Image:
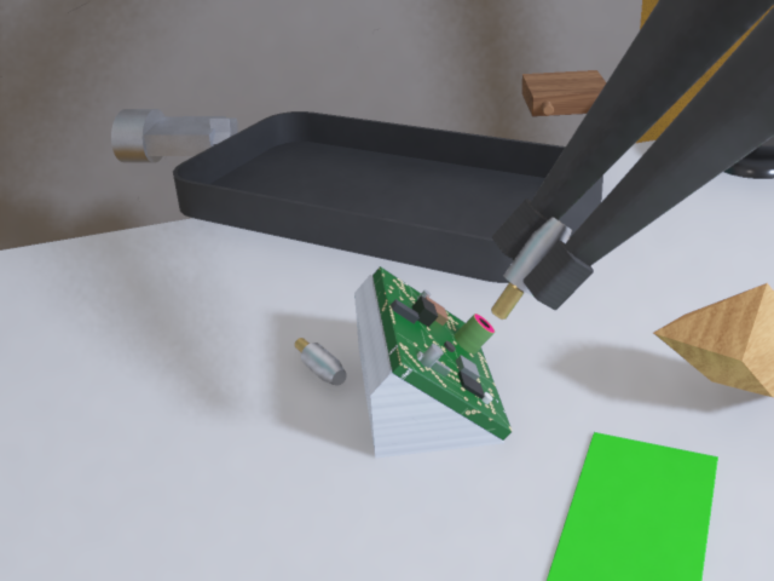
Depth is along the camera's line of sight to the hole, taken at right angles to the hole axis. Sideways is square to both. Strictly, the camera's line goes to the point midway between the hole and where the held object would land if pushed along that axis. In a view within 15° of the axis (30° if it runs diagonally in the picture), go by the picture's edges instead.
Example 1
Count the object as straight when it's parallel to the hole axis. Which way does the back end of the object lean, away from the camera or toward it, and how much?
Away from the camera, 8 degrees.
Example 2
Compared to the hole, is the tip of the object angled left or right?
Right.
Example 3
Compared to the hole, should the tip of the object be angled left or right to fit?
Left.
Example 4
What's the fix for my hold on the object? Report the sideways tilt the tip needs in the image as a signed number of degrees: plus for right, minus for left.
-8°
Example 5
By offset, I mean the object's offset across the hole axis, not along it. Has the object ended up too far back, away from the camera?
No
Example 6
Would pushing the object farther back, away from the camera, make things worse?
No
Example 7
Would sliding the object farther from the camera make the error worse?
No
